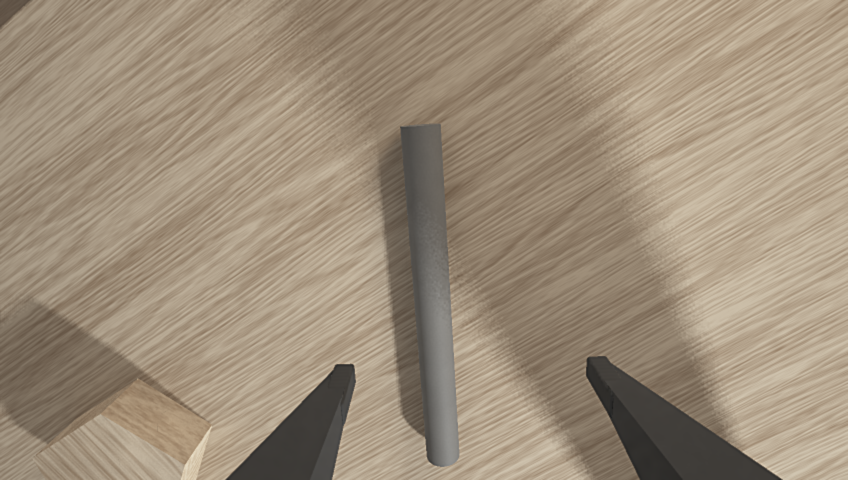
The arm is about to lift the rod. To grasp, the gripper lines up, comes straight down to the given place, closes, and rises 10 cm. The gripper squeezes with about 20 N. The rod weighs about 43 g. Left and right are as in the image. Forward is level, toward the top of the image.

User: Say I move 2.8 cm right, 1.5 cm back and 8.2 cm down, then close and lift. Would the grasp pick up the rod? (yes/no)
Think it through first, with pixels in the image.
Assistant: Open fingertips: (438, 308) and (586, 304)
Their height above the table: 1.4 cm
Way in: a finger hits the rod at (432, 306).
Answer: no

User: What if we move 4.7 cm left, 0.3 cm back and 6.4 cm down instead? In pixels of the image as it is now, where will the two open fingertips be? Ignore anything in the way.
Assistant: (274, 300) and (435, 294)

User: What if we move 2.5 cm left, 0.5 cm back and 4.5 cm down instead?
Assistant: (311, 323) and (488, 317)

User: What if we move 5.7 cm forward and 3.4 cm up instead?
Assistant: (321, 228) and (662, 216)

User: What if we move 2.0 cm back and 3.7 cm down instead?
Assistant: (371, 366) and (551, 361)

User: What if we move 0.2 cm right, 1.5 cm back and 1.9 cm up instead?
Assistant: (354, 456) and (608, 449)

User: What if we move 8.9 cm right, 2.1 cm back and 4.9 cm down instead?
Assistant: (581, 354) and (752, 349)

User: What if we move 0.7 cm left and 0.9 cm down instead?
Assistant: (338, 357) and (555, 351)

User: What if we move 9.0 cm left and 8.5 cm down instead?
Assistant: (200, 277) and (347, 272)
